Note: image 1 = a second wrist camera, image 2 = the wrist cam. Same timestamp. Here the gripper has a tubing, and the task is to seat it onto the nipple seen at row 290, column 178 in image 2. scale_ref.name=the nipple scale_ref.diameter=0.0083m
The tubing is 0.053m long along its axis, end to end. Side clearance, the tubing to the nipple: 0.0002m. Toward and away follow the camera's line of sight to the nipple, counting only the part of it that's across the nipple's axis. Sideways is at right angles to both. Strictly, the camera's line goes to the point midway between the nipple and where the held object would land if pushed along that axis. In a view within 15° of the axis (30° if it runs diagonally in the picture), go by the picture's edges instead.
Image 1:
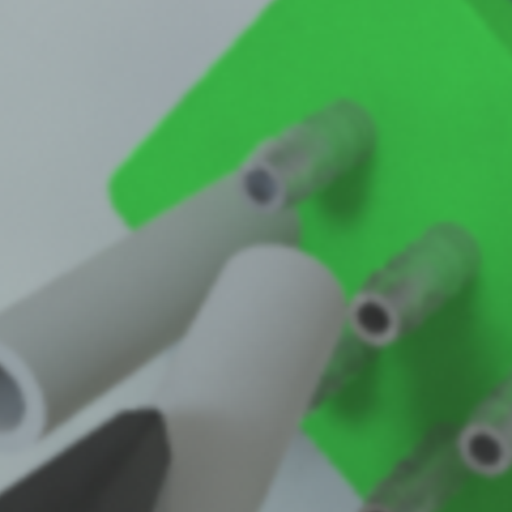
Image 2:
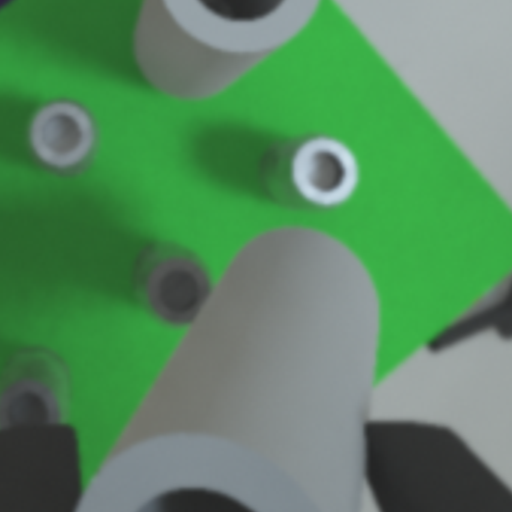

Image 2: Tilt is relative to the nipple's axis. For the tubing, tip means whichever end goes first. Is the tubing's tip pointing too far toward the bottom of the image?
No

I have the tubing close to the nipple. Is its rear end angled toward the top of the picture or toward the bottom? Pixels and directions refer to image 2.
Bottom

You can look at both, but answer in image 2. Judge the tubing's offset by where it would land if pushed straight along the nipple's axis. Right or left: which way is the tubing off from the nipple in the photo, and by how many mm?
Right, 9.4 mm

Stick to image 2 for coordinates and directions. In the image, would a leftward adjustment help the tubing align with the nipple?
Yes

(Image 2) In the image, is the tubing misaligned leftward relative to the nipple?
No

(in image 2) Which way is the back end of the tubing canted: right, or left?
It's canted left.
